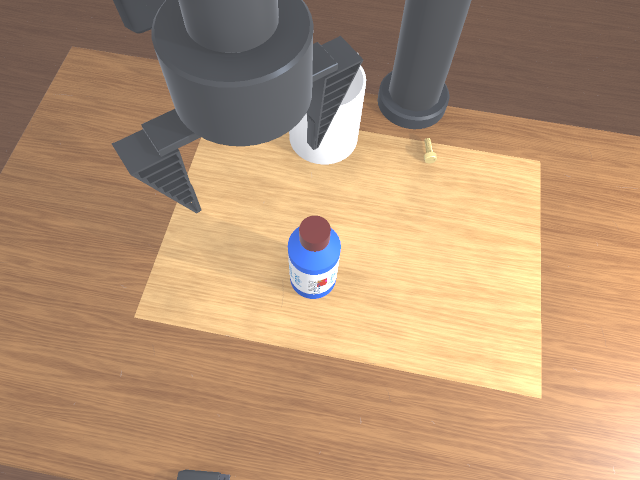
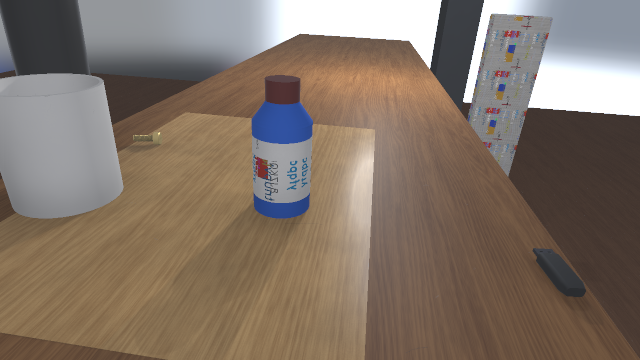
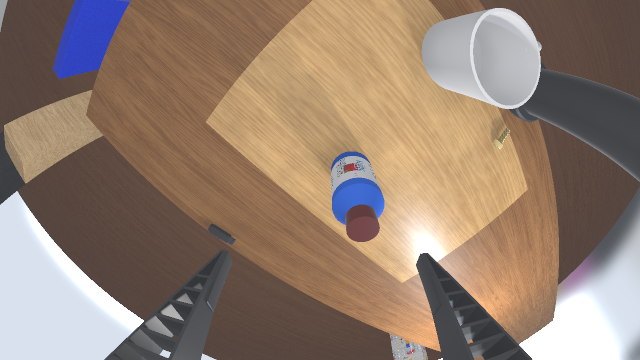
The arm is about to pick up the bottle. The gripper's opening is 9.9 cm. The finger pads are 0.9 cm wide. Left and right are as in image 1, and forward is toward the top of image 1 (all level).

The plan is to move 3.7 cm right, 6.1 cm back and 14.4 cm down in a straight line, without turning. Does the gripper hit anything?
Yes
